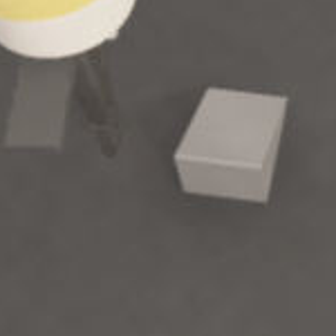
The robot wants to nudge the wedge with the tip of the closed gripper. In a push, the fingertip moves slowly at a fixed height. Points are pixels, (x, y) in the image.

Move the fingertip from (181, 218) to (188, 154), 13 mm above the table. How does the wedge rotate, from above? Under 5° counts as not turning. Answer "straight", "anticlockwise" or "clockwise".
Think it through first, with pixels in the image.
In the image, it goes mostly up.
The center of mass is at (231, 147).
The push's line passes left of the center of mass.
Pushing up, left of the center of mass, turns it clockwise.
Answer: clockwise
